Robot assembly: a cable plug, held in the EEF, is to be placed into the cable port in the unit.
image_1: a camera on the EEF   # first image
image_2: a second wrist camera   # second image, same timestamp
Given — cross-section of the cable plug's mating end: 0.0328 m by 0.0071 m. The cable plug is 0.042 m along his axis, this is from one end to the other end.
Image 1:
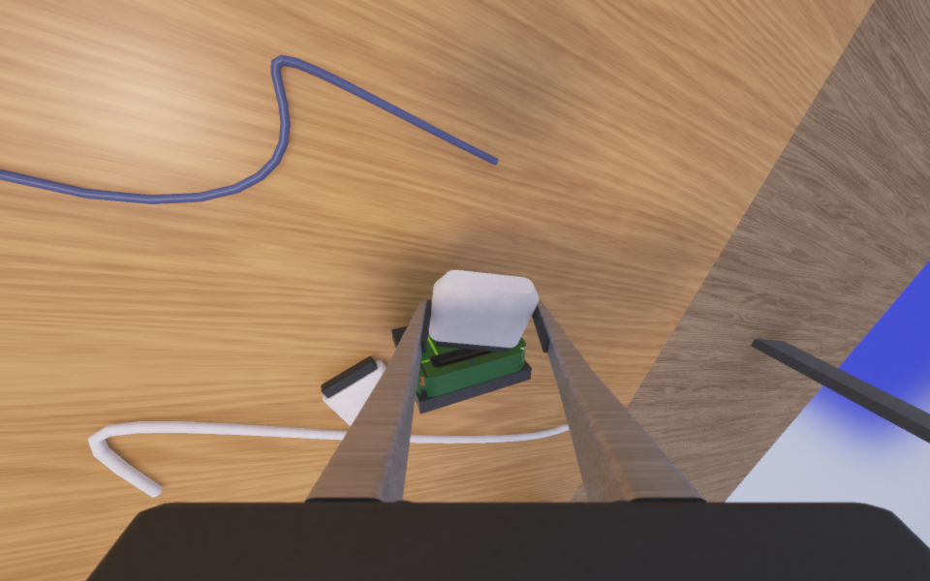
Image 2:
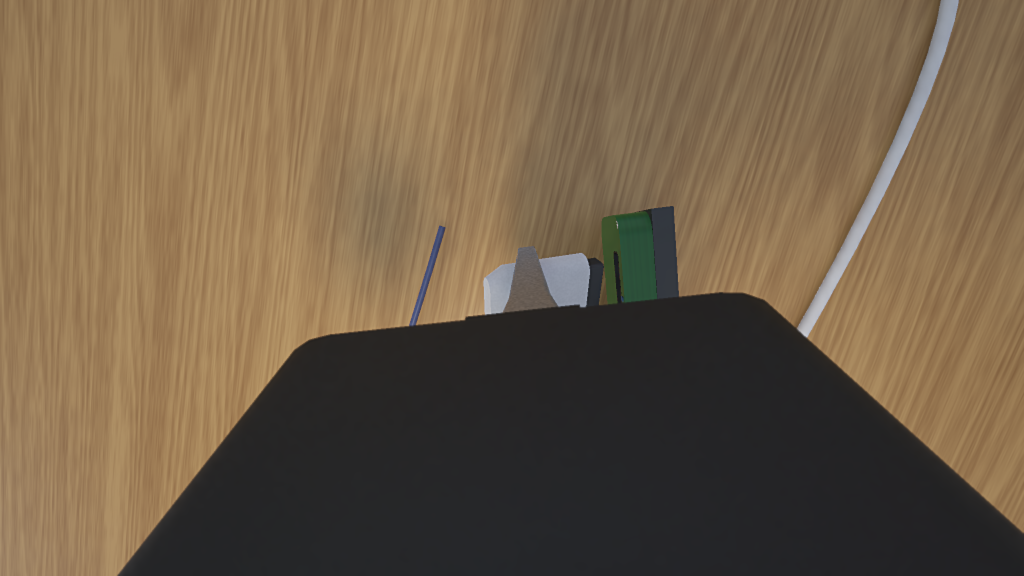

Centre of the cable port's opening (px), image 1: [465, 353]
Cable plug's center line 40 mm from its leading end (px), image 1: [489, 285]
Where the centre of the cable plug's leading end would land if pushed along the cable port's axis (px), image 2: [622, 296]

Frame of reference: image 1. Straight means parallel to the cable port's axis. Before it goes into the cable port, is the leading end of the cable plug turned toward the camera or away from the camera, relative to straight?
away

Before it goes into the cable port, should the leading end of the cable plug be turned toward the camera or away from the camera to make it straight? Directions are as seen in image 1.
toward
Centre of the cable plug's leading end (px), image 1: [471, 342]
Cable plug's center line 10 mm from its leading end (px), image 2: [570, 304]

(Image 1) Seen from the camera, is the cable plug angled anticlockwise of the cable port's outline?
No

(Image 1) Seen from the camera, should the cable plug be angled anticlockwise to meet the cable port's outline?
Yes
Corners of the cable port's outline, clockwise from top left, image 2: [613, 252], [617, 253], [624, 339], [620, 334]
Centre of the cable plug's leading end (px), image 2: [594, 299]
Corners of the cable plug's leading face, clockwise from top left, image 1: [435, 332], [507, 339], [508, 353], [434, 346]
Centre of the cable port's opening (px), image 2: [619, 295]
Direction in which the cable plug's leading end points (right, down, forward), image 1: [-0.13, 0.64, 0.76]

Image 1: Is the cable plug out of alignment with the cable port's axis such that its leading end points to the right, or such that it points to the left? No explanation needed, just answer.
Left

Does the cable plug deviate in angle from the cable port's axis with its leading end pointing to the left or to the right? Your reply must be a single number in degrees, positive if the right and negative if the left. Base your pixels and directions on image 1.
-8

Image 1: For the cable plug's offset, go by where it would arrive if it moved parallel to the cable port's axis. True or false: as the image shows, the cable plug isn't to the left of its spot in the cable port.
True
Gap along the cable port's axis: 10.4 mm

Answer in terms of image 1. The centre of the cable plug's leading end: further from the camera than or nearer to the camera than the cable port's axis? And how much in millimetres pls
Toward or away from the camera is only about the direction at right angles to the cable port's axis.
Nearer, 5.0 mm
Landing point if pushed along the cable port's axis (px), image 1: [471, 360]
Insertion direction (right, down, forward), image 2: [0.99, -0.11, -0.09]
